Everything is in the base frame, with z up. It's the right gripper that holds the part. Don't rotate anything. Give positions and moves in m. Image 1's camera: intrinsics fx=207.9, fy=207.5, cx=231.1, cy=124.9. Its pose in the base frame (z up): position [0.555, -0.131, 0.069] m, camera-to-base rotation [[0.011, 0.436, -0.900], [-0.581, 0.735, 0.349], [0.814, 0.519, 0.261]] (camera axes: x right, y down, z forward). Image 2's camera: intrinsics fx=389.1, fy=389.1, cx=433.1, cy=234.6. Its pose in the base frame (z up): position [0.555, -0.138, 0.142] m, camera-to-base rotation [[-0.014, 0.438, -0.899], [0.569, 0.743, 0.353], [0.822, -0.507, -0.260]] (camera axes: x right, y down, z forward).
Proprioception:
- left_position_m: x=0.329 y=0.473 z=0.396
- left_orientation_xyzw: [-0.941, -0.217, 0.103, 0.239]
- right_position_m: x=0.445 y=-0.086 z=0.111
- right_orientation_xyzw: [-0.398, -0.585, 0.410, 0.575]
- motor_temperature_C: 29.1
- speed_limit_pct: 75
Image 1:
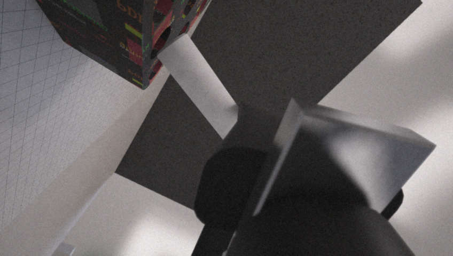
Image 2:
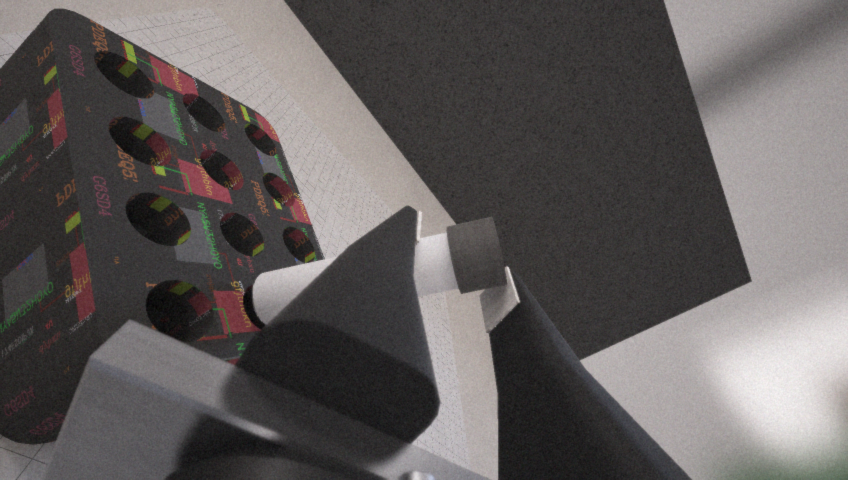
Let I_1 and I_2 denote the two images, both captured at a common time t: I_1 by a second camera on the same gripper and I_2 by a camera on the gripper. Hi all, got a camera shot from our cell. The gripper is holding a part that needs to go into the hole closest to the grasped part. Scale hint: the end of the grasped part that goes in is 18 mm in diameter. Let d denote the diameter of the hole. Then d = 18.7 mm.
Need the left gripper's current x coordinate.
0.329 m

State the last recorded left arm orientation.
[-0.941, -0.217, 0.103, 0.239]

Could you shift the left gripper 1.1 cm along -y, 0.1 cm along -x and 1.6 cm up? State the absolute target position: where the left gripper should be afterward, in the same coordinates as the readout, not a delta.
x=0.328 y=0.462 z=0.412
